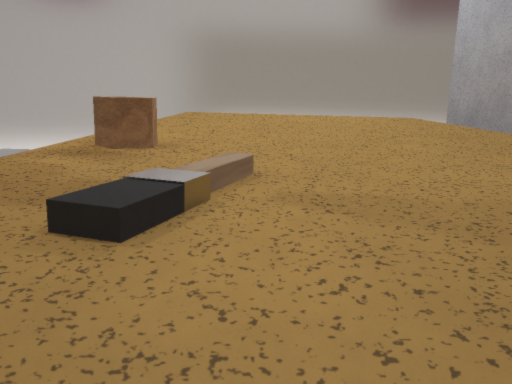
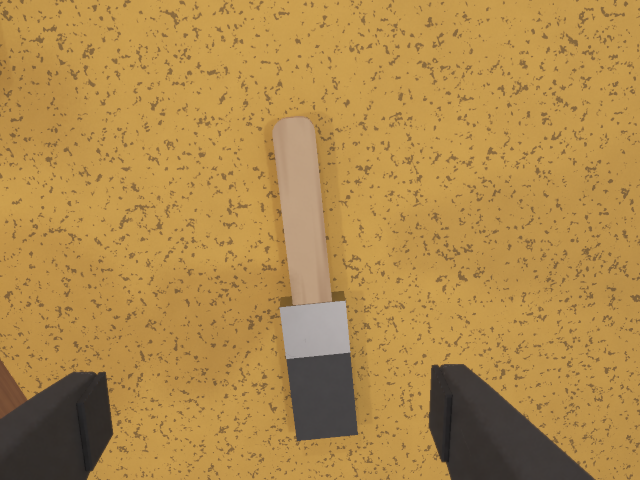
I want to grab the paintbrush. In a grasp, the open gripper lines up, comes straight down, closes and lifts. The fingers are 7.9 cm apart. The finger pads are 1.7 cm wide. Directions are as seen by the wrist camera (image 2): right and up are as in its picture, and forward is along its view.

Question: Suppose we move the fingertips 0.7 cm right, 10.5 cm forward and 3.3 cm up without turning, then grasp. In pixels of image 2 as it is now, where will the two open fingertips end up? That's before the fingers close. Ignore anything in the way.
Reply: (216, 256) and (398, 253)

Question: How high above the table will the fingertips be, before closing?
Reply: 1.9 cm

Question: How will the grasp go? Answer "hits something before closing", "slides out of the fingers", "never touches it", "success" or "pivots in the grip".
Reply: never touches it
